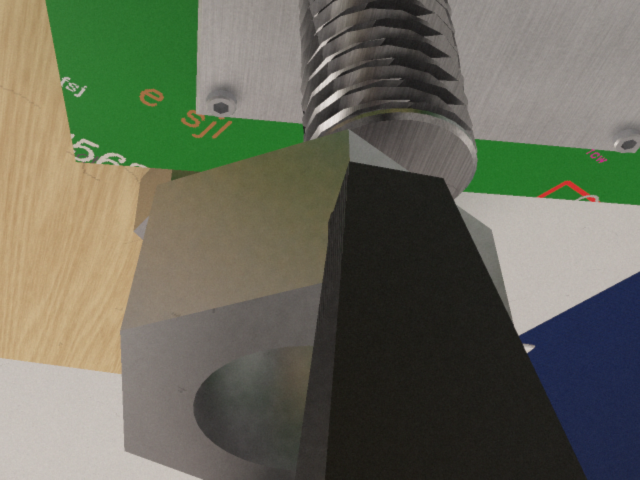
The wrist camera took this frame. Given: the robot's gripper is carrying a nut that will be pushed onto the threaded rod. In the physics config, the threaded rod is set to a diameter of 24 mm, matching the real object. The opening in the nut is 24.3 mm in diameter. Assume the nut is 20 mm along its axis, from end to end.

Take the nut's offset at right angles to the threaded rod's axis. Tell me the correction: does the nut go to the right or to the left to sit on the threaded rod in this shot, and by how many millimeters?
To the right, 11 millimeters
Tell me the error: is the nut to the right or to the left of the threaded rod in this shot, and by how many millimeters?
To the left, 11 millimeters
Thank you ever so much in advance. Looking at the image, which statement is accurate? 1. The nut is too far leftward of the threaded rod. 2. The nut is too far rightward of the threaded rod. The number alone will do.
1
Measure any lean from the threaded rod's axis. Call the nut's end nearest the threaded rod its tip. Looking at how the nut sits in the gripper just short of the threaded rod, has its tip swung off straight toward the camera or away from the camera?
Its tip has swung 11° away from the camera.
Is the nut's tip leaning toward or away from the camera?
It's leaning away from the camera.
